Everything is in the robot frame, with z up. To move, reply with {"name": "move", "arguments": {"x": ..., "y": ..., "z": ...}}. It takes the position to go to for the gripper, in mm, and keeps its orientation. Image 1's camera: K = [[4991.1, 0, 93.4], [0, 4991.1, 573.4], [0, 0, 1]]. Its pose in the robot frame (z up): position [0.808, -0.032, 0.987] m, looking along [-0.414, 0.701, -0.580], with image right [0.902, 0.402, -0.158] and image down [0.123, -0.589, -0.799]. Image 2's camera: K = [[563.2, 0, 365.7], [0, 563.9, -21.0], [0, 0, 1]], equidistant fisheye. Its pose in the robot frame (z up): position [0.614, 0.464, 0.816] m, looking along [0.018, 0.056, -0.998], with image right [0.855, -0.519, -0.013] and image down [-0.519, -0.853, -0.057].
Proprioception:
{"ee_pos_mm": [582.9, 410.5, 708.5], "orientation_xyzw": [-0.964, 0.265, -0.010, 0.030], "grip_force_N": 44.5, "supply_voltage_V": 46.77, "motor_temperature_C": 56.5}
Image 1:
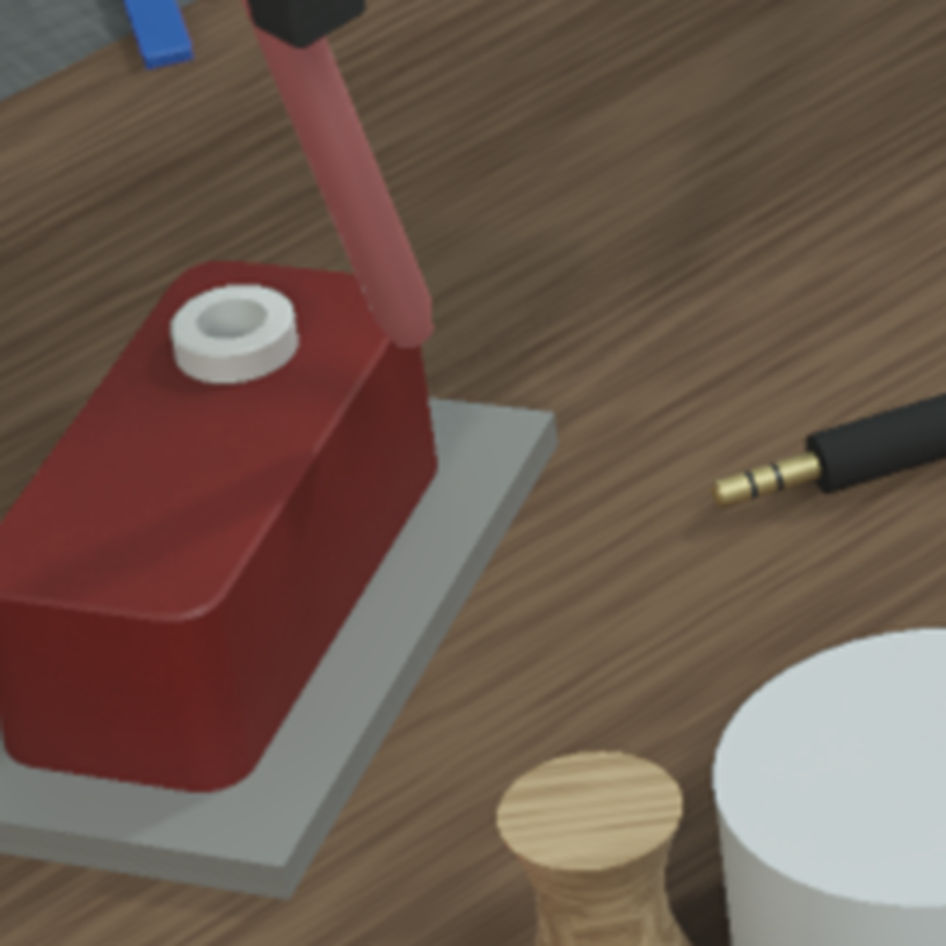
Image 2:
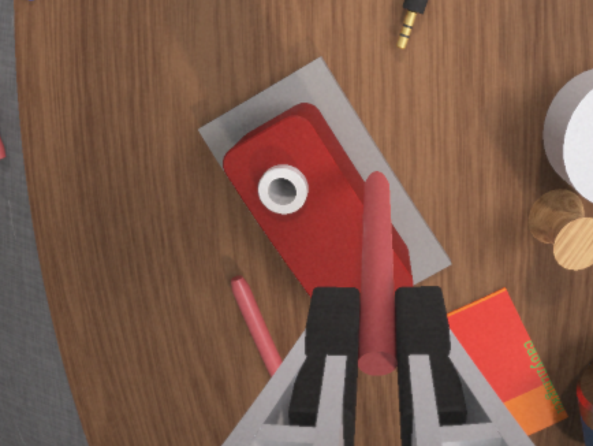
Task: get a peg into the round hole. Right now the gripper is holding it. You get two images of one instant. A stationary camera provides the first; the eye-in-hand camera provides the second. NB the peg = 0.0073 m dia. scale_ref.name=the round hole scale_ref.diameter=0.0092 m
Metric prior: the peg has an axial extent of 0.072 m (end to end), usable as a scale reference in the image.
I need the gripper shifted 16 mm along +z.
{"name": "move", "arguments": {"x": 582.9, "y": 410.5, "z": 724.5}}
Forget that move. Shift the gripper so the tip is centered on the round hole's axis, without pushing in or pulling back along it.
{"name": "move", "arguments": {"x": 554.1, "y": 419.6, "z": 708.5}}
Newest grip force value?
44.5 N
